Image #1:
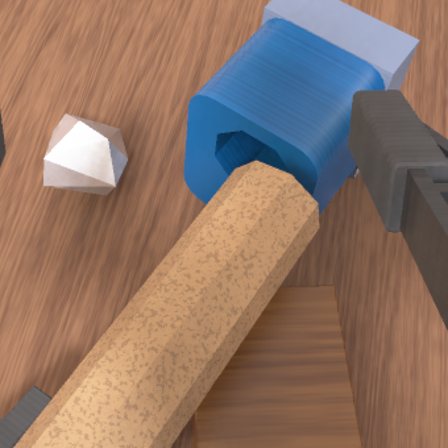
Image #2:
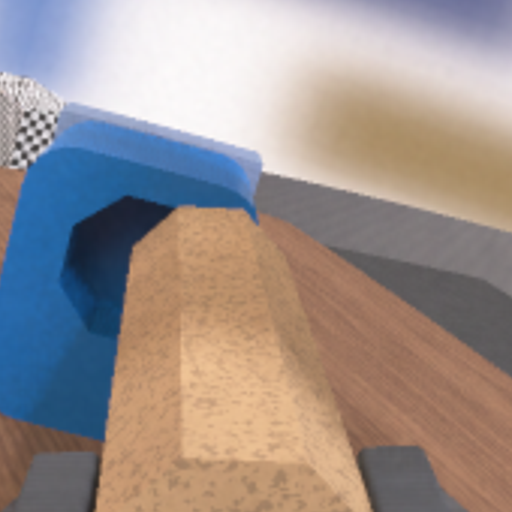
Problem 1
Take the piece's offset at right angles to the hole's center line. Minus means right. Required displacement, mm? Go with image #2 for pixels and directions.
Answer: 16.1 mm

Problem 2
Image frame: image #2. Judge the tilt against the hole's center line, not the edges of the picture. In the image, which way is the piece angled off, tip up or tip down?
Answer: Tip up

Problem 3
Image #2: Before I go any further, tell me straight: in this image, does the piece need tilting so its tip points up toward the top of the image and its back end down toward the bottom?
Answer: No

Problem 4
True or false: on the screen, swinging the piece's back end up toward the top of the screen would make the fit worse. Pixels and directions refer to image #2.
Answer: False
